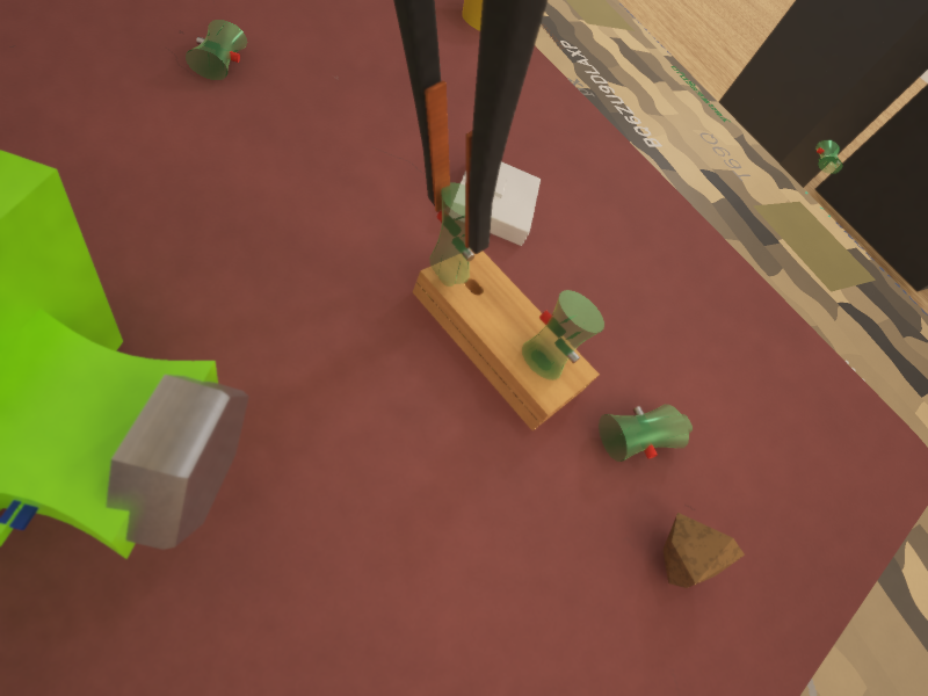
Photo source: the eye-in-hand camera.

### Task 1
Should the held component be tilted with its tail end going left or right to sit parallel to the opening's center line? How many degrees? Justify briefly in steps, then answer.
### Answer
Tip at [446, 279]
20 mm back along its center line: [459, 222]
If it were straight, that would be at [470, 225]
The difference has a component of 11.4 px left
At about 4.17 px/mm, that's 11.4 / 4.17 = 2.7 mm
Its tail end leans asin(2.7 / 20) = 8° that way, so its tip points right
Answer: right, 8°
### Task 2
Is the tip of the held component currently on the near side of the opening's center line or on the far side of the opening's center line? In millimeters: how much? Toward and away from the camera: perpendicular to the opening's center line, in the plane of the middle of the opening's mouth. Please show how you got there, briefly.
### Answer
Tip at [446, 279], opening at [473, 286]
Gap along the axis ≈ 1.4 mm
Pushed straight in, it lands at [445, 282]
Its miss has a component of 9.3 px to the near side
Scale that way ≈ 2.57 px/mm
Offset = 9.3 / 2.57 = 3.6 mm
Answer: near side, 3.6 mm
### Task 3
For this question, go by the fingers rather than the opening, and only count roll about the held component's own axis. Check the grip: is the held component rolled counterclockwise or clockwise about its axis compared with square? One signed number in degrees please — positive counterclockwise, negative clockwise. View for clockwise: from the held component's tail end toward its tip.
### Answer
-3
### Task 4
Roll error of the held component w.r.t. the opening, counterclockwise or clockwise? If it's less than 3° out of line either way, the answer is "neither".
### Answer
clockwise
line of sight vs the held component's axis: 44°
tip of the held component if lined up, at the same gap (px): [475, 283]
